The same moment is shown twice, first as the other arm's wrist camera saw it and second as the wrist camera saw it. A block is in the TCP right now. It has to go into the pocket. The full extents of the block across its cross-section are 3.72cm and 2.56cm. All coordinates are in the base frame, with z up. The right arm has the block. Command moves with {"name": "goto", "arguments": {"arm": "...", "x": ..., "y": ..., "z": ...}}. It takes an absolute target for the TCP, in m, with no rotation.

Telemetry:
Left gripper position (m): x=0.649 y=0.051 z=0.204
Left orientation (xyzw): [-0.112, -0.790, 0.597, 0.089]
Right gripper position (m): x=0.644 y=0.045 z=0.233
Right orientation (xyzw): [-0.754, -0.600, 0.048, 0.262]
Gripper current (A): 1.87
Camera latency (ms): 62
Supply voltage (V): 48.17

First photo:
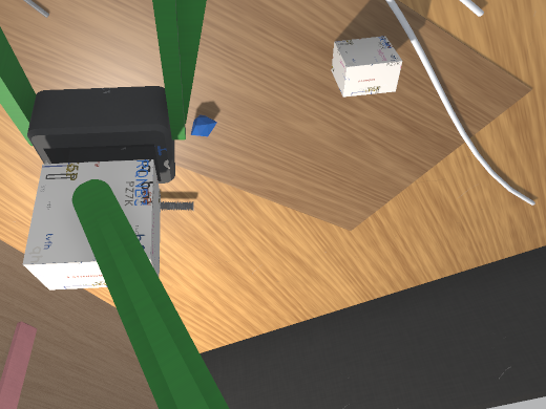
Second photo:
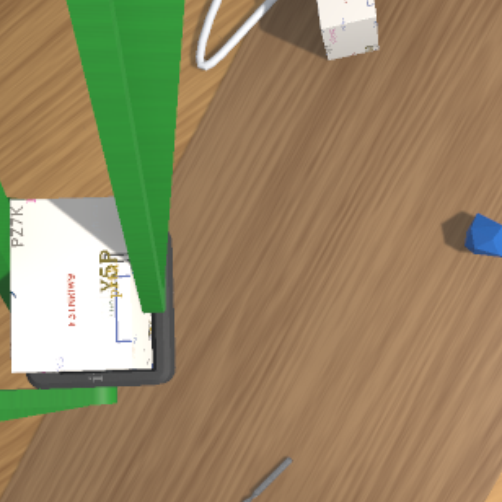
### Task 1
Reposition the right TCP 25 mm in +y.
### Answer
{"name": "goto", "arguments": {"arm": "right", "x": 0.644, "y": 0.070, "z": 0.233}}
